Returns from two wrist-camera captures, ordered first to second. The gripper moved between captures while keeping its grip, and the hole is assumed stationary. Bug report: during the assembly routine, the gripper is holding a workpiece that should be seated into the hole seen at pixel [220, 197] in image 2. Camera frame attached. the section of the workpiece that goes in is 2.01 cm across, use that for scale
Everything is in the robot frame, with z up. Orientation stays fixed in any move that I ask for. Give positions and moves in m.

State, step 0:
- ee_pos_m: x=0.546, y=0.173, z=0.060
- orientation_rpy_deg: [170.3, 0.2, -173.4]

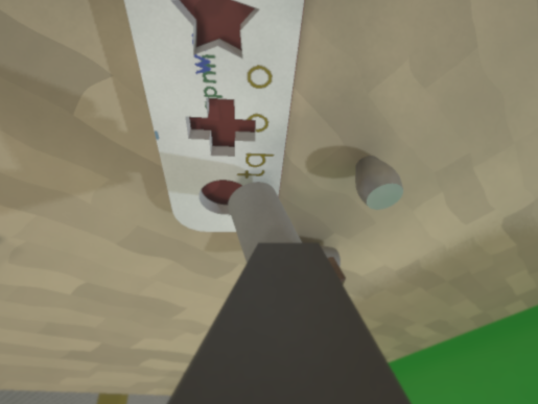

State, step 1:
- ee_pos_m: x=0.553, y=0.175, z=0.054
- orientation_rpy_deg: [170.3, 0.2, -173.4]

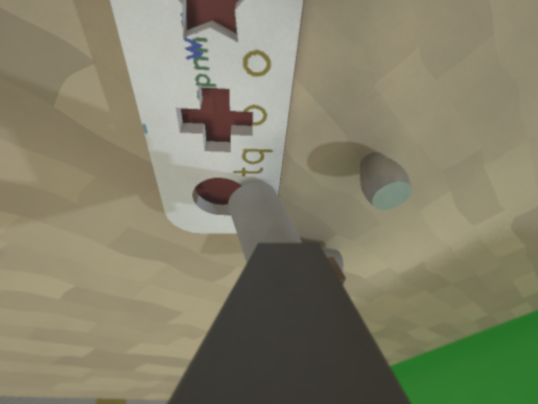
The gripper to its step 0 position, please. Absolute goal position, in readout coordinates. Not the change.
x=0.546, y=0.173, z=0.060

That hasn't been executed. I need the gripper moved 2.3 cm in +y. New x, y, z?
x=0.553, y=0.198, z=0.054

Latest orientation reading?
[170.3, 0.2, -173.4]
